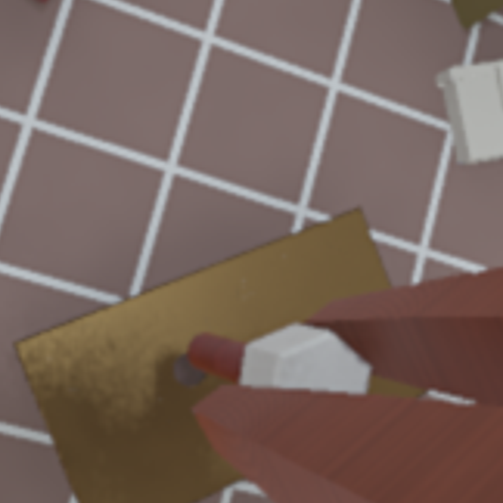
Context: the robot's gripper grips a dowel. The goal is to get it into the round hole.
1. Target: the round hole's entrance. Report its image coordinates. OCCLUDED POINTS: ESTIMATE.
[190, 368]
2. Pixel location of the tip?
[205, 351]
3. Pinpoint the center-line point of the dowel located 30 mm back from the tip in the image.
[292, 380]
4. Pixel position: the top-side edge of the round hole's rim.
[191, 351]
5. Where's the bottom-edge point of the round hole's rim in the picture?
[190, 386]
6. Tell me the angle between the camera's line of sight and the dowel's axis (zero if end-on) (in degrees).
18°
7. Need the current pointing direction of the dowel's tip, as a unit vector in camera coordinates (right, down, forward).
[-0.40, -0.01, 0.91]
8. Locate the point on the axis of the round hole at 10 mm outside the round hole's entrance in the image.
[206, 368]
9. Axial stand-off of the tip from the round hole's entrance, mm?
Can't tell exactly from nearly end-on: probably 13 to 30 mm. A look from the side would settle it.
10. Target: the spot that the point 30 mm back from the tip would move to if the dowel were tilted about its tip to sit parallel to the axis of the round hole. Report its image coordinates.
[274, 345]
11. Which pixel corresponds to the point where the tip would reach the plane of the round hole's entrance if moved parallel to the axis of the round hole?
[171, 354]
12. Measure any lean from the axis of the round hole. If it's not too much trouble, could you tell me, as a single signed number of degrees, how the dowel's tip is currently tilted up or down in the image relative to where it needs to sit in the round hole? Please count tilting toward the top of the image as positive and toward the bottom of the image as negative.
+7°
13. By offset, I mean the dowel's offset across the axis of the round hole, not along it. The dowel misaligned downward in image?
No
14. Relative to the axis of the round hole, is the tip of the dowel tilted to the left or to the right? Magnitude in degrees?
Left, 4°
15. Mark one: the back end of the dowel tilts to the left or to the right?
right
